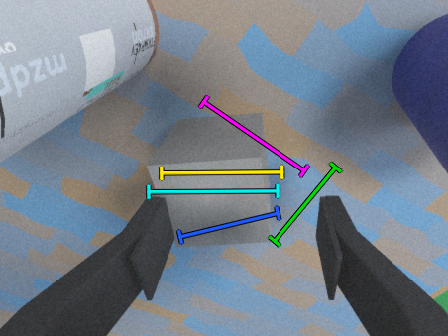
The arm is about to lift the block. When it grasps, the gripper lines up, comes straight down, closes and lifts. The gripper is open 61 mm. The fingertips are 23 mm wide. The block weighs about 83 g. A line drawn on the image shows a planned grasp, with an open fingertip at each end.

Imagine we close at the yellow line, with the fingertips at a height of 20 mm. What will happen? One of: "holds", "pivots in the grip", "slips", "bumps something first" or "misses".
holds
